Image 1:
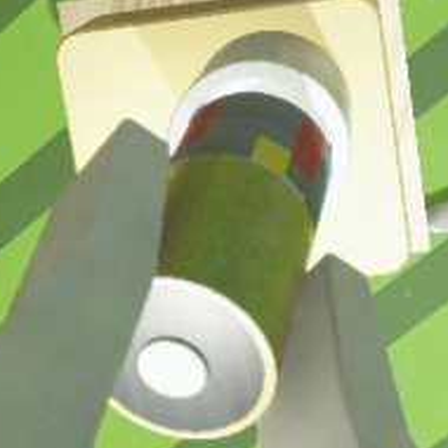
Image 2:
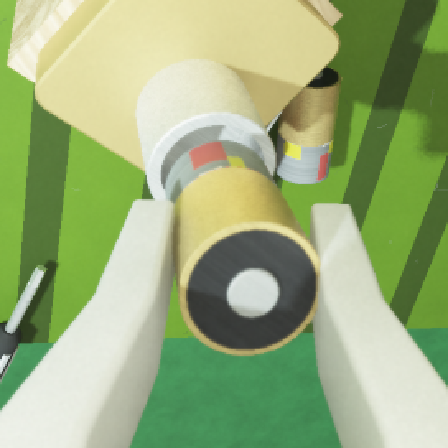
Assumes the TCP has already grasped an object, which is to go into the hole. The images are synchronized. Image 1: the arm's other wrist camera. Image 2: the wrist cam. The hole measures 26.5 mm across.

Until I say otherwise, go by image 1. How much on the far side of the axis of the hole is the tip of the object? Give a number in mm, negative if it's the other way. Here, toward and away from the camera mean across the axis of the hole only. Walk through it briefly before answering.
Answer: Image 1: tip at (257, 158), hole at (257, 151)
Image 2: tip at (218, 190), hole at (213, 170)
Let g be the gap along the axis, d the offset away from image 1's camera, and s the offset to the right in image 1
s ≈ 0.4 mm
In image 1 it looks 1.1 mm out along the axis: 0.3 g + 0.95 d = 1.1
In image 2 it looks 5.0 mm out along the axis: 0.59 g - 0.81 d + 0.07 s = 5.0
Solving: g = 7.0 mm, d = -1.0 mm
So: -1.0
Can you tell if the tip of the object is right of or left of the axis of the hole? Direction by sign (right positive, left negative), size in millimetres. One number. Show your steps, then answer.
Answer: Tip at (257, 158), hole at (257, 151)
Gap along the axis ≈ 7.0 mm
Pushed straight in, it lands at (261, 146)
Its miss has a component of 2.1 px right
Scale that way ≈ 5.66 px/mm
Offset = 2.1 / 5.66 = 0.4 mm
So: 0.4
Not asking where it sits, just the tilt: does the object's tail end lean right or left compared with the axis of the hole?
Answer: Left
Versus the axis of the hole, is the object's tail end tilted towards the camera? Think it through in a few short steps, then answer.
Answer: If it were straight, the object would be seen about 18° from end-on
It's seen about 33° from end-on
Its tail end leans 33 - 18 = 15° away from the camera, so its tip points towards the camera
So: No
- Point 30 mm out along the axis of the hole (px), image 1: (237, 209)
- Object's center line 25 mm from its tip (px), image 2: (232, 232)
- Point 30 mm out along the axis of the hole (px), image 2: (238, 248)
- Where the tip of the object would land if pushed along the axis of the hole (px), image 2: (213, 174)
